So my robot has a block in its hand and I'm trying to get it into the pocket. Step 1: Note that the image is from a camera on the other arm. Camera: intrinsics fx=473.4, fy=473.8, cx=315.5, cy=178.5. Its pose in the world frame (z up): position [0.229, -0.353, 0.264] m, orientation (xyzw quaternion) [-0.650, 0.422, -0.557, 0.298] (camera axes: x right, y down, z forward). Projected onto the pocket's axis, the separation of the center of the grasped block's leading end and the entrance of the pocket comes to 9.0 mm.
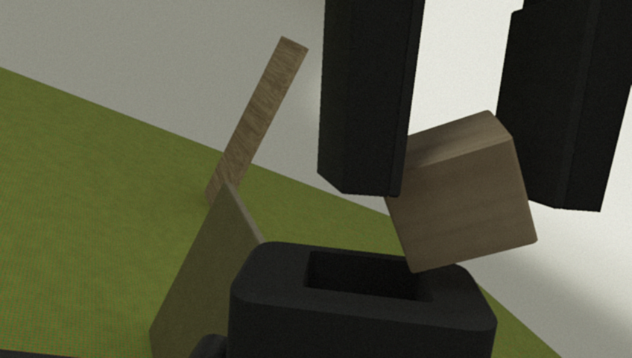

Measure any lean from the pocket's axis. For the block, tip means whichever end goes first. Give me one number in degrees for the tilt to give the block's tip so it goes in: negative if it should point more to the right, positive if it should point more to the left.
+24°

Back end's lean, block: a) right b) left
b

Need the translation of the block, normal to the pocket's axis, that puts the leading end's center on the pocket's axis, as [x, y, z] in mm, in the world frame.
[-2.6, 17.2, -7.3]

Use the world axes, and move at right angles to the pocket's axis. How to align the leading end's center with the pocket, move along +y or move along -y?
+y

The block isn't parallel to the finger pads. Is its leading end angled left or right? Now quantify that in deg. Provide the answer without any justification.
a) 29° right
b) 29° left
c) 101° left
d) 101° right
a

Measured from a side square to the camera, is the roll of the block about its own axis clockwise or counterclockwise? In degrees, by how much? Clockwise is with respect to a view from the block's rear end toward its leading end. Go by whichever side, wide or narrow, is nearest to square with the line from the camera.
1° counterclockwise

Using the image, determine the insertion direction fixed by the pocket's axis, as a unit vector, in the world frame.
[0.00, -0.39, -0.92]

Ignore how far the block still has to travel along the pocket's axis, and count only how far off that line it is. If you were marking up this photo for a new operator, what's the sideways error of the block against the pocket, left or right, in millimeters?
Right, 17.6 mm

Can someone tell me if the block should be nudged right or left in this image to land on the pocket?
It should be nudged left.

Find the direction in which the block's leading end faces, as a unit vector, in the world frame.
[0.15, -0.75, -0.64]

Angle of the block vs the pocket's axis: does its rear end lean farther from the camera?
No

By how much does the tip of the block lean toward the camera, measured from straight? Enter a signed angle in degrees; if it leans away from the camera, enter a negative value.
-15°

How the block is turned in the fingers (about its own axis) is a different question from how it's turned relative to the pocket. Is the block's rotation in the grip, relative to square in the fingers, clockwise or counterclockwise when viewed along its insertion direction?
Clockwise

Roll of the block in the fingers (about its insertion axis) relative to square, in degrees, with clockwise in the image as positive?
17°

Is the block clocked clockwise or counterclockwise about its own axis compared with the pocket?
Clockwise

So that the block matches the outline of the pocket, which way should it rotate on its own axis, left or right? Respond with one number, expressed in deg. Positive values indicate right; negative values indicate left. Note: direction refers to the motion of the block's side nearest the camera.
4

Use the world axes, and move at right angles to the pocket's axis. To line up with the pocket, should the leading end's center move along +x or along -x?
-x

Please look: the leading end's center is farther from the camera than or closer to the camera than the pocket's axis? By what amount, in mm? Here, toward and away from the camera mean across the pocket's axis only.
6.8 mm farther

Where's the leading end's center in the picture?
(465, 235)

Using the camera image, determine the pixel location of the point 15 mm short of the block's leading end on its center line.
(444, 167)

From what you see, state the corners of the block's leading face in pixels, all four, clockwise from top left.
(406, 228), (513, 198), (540, 243), (411, 275)

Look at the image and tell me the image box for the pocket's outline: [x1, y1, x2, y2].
[300, 250, 434, 303]

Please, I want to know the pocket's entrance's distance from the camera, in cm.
9.5 cm

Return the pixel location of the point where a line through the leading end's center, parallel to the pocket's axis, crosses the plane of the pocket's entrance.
(458, 277)

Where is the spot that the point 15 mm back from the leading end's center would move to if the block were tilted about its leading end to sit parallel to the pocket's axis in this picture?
(478, 159)

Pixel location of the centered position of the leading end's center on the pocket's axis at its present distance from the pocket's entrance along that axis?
(371, 230)
